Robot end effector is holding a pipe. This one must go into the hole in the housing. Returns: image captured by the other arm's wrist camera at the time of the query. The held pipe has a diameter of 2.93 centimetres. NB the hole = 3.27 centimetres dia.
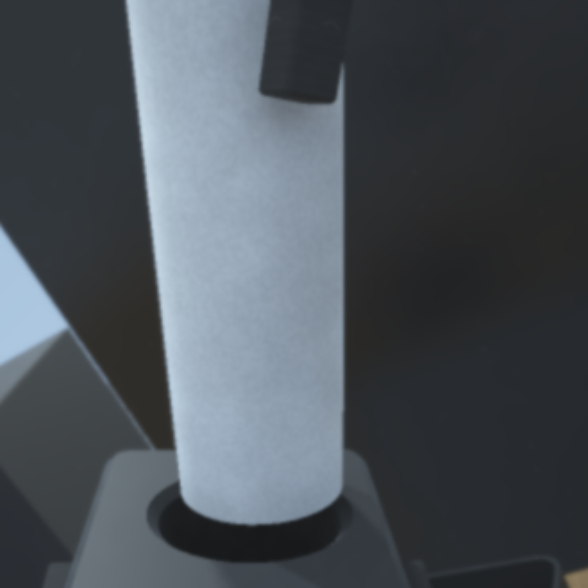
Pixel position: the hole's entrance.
(249, 510)
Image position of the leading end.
(261, 484)
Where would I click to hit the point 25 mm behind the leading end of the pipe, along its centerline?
(254, 350)
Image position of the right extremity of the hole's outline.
(341, 510)
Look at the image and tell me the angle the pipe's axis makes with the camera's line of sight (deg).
63
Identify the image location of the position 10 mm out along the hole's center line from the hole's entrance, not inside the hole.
(249, 458)
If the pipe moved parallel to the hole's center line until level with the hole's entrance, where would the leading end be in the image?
(261, 496)
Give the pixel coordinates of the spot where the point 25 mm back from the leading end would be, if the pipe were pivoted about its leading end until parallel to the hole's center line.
(262, 349)
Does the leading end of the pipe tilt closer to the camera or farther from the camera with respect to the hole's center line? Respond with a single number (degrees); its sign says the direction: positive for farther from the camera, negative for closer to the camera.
2
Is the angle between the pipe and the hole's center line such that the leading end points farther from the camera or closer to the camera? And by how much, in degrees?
2° farther
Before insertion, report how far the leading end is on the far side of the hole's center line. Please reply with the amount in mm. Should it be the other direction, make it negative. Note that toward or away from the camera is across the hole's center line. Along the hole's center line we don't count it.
5.4
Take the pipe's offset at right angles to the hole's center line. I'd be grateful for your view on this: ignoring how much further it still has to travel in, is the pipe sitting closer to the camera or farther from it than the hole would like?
farther
